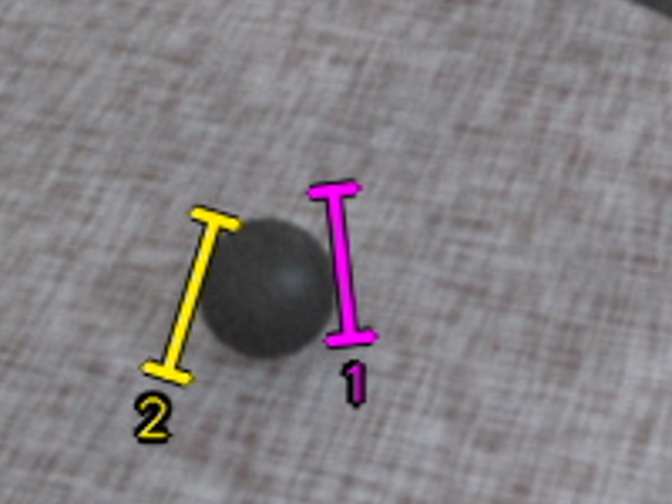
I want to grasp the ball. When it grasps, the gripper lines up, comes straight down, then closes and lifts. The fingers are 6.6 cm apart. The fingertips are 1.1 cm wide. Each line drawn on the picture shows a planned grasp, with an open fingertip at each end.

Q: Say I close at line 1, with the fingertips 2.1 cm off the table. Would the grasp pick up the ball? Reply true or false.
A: false
